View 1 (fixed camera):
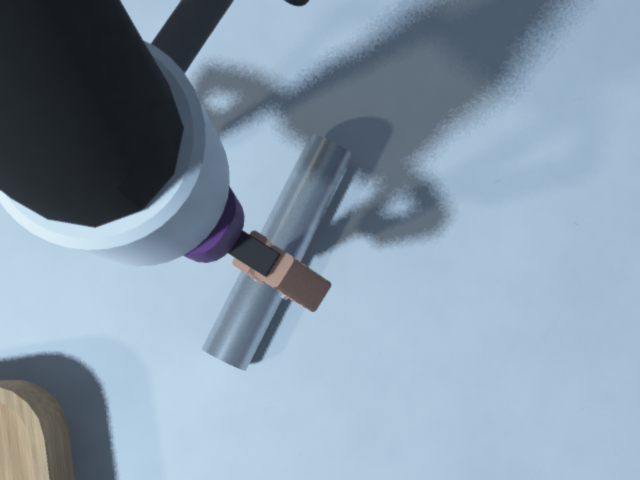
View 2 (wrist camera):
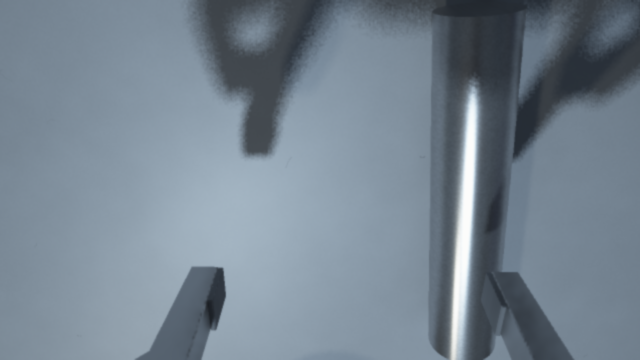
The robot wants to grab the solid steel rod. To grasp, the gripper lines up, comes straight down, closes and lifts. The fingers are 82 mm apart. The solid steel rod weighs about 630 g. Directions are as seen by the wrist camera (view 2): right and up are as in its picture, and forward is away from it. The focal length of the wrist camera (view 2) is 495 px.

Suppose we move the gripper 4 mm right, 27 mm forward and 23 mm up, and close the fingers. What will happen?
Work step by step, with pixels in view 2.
Open fingertips: (250, 204) and (470, 208)
Their height above the table: 13 mm
Way in: a finger hits the solid steel rod at (479, 241).
Answer: A finger hits the solid steel rod on the way in.
